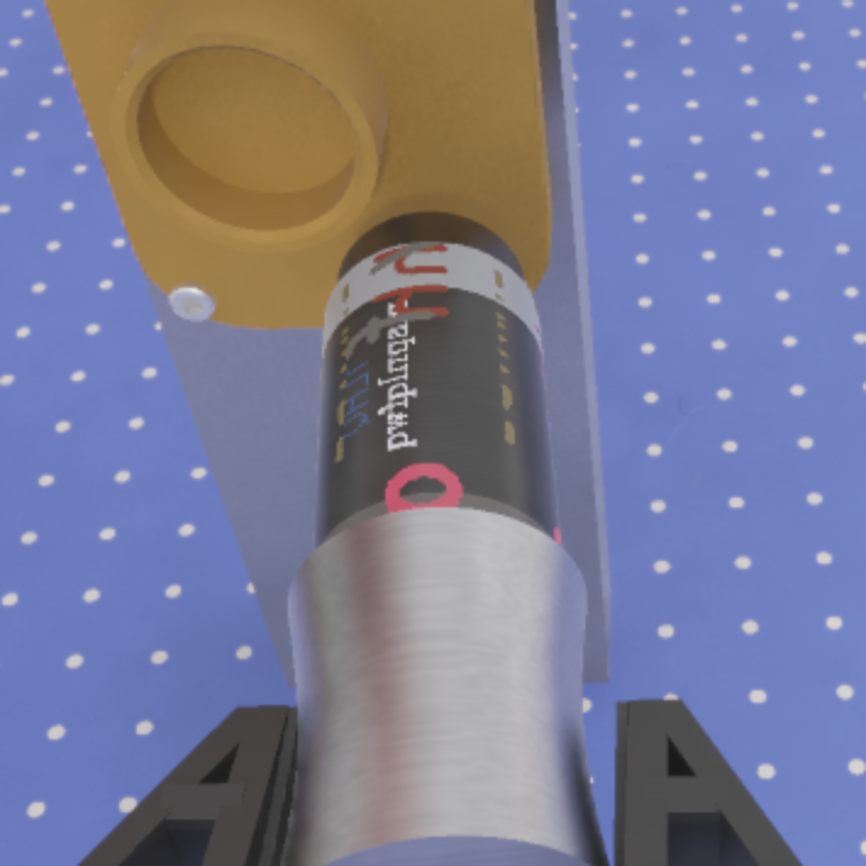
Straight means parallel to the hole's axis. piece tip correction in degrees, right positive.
6
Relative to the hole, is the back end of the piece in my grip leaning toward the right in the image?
Yes
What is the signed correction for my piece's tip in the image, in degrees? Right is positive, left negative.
6°
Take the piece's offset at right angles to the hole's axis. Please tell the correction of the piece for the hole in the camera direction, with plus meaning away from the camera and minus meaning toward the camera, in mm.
-10.3 mm
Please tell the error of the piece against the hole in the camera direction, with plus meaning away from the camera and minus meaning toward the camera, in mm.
+10.3 mm
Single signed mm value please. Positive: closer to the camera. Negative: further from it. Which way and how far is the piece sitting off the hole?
-10.3
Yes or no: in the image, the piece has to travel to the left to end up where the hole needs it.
Yes
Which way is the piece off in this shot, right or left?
It's off to the right.
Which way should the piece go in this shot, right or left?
It should go left.
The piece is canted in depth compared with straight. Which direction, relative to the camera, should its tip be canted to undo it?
Toward the camera
